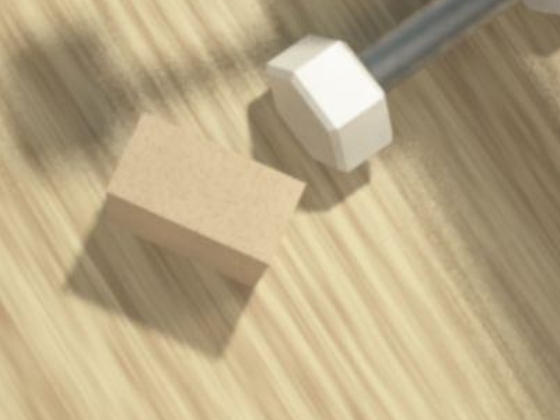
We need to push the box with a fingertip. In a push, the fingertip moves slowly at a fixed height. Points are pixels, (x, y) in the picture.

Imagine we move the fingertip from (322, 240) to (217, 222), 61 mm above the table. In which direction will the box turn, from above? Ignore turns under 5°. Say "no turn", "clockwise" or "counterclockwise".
clockwise
